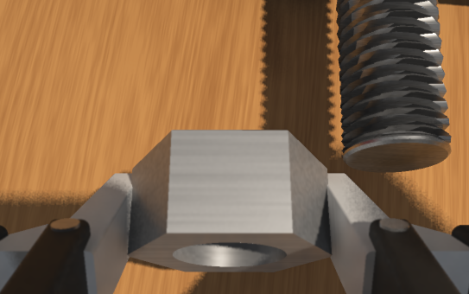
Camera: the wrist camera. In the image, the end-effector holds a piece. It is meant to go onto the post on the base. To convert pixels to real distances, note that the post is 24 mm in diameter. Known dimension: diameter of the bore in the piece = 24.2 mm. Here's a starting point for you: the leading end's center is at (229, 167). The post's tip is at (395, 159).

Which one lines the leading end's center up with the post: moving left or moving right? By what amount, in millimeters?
right, 37.0 mm
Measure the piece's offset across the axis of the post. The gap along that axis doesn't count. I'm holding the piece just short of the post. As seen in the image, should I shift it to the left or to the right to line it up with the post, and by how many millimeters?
To the right, 37.0 mm
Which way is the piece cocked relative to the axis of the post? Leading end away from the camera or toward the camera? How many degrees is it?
away, 5.3 deg
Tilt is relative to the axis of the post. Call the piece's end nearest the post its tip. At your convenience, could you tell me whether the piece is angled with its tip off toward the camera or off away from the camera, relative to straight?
Away
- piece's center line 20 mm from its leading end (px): (229, 254)
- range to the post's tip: 11.5 cm
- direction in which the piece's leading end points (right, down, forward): [0.00, -0.94, 0.35]
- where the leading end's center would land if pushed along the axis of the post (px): (230, 158)
